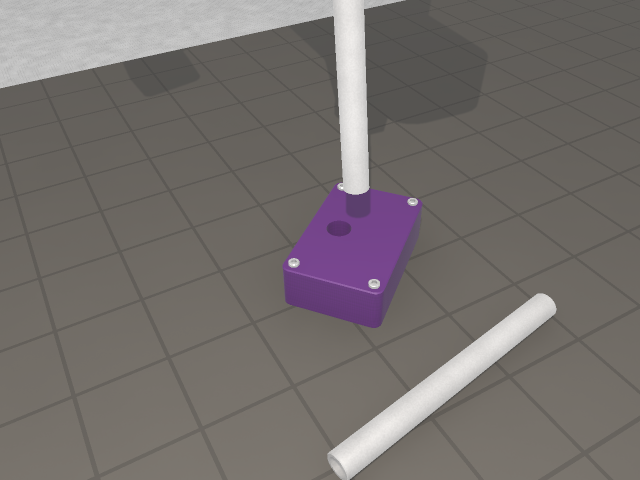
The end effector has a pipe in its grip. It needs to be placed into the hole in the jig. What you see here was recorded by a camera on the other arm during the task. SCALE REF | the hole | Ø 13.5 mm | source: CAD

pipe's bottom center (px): (356, 188)
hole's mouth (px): (338, 228)
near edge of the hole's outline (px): (338, 236)
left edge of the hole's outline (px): (326, 228)
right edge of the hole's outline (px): (351, 228)
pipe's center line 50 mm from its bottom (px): (352, 91)
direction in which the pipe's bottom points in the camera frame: [0.07, 0.83, 0.55]
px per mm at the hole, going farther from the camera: 1.2
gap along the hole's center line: 29.9 mm
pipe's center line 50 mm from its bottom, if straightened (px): (359, 96)
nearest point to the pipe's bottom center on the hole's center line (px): (339, 182)
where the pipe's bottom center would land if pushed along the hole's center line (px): (354, 233)

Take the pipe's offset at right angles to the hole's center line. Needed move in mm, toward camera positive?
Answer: -4.5 mm

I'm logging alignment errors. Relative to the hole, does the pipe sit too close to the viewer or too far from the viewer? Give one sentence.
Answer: It sits too close to the viewer.

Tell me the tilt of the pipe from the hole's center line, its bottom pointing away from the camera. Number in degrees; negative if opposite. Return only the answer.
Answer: -7

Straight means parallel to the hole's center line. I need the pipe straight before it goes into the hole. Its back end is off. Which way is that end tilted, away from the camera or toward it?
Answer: Away from the camera.

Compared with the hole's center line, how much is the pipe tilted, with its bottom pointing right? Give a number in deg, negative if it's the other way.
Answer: 4

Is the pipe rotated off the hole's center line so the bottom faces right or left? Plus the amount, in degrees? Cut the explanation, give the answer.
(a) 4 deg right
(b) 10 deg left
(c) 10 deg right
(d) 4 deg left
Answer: a
